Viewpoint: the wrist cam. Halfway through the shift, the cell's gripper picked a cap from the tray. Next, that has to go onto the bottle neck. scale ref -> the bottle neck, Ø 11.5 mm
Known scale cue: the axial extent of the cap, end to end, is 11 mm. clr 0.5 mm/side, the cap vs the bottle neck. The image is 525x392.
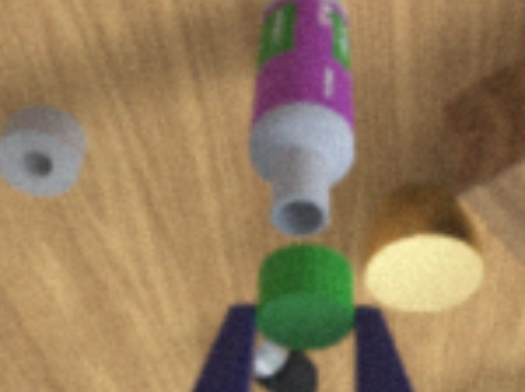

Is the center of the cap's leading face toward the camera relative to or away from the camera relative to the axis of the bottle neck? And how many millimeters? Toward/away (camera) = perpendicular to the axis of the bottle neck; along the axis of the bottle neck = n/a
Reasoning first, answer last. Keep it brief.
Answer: Leading end at (305,274), bottle neck at (299,217)
Gap along the axis ≈ 10.4 mm
Pushed straight on, it lands at (306,234)
Its miss has a component of 16.2 px away from the camera
Scale that way ≈ 3.51 px/mm
Offset = 16.2 / 3.51 = 4.6 mm
Final answer: 4.6 mm away
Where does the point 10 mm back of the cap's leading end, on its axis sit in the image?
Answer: (304,317)
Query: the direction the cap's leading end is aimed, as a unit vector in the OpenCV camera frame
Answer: [0.02, -0.78, 0.62]
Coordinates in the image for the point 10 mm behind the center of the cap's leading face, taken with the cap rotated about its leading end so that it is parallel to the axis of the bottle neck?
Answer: (304,317)
